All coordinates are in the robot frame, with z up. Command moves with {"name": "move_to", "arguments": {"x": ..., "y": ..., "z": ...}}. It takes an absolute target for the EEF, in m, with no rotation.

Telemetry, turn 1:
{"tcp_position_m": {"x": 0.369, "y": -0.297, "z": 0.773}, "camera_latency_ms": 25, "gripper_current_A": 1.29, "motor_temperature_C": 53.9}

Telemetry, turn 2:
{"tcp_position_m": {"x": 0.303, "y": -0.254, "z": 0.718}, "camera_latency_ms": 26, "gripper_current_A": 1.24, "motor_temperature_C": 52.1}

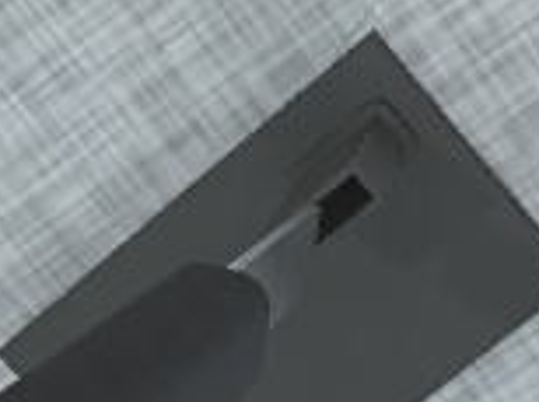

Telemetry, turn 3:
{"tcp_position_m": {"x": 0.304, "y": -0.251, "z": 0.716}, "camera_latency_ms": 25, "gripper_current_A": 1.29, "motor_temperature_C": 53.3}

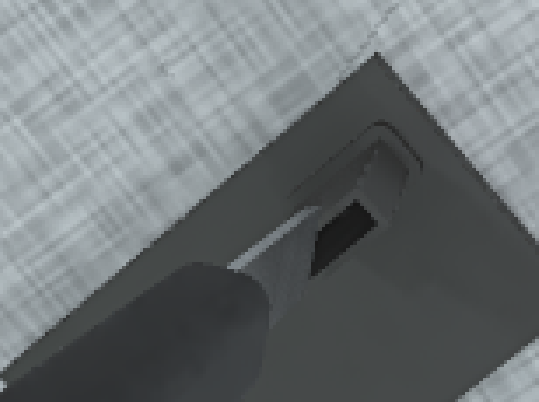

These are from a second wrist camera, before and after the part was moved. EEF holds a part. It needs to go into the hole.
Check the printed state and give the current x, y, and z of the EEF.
{"x": 0.304, "y": -0.251, "z": 0.716}
